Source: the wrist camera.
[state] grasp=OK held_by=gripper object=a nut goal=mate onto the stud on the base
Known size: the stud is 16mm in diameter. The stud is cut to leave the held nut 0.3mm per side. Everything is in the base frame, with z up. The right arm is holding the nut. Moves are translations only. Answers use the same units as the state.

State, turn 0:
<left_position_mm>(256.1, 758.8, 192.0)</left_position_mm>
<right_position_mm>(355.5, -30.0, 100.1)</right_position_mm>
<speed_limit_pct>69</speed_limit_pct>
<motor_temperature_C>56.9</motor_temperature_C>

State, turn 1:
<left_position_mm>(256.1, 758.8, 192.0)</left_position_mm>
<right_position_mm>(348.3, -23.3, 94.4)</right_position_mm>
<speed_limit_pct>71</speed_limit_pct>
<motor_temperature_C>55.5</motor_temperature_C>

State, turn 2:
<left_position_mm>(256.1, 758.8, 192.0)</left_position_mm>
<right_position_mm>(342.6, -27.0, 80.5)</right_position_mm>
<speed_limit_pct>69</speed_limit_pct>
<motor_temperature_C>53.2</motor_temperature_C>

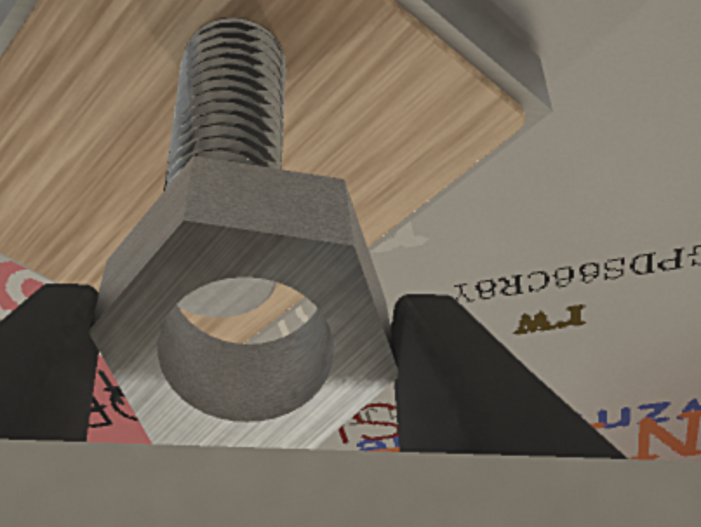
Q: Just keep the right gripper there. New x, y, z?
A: (342.6, -27.0, 80.5)
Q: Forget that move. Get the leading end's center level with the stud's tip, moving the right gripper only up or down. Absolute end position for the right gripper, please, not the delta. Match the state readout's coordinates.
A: (342.6, -27.0, 68.4)
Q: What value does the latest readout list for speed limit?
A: 69%
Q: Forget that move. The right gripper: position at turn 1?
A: (348.3, -23.3, 94.4)
